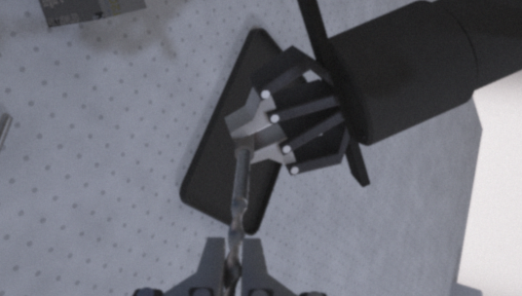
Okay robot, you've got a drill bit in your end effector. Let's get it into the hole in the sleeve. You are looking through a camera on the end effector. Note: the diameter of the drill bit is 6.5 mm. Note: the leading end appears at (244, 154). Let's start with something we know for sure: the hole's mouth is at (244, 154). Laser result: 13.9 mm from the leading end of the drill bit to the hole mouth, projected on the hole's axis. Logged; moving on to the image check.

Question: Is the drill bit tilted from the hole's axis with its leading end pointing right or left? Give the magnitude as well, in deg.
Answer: Right, 2°

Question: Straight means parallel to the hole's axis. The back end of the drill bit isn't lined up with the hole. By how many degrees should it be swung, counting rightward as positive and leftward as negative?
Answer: +2°

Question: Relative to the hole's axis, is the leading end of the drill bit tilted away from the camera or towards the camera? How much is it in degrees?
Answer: 0°

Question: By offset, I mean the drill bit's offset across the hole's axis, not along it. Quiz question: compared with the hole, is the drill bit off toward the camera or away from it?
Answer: Toward it

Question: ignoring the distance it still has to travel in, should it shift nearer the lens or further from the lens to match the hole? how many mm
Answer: further from the lens, 8.9 mm
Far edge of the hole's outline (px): (244, 159)
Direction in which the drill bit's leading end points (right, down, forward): [0.04, -0.42, 0.91]
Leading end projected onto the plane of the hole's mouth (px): (244, 139)
